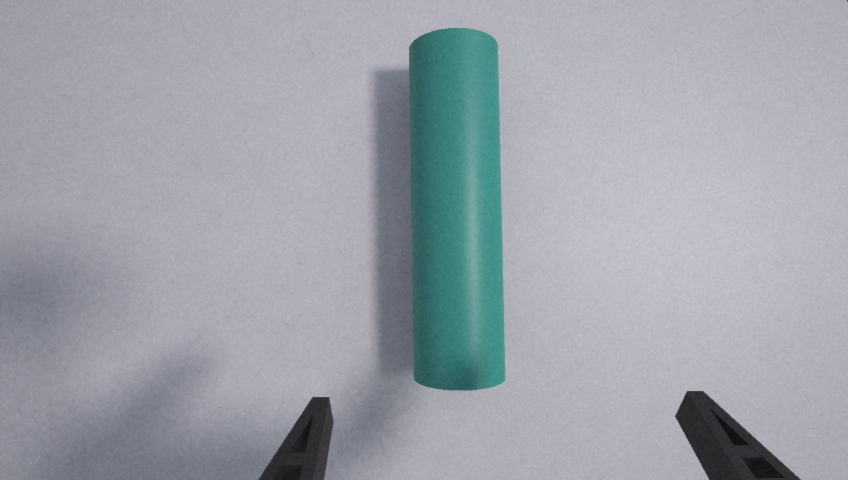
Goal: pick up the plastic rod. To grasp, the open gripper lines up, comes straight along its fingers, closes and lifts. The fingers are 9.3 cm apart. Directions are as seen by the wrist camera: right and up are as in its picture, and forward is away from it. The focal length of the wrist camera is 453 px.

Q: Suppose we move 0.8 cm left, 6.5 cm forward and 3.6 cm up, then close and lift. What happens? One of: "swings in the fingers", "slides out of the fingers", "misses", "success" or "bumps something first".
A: misses

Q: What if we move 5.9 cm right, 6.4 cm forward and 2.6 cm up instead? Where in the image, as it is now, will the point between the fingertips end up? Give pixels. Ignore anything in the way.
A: (622, 284)

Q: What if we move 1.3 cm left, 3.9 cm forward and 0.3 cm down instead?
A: (450, 374)

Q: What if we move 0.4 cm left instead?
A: (490, 406)

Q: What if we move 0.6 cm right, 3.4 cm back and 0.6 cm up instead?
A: (572, 438)

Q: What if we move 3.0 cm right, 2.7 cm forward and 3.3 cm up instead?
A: (583, 273)

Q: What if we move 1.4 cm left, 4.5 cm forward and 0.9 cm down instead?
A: (447, 386)
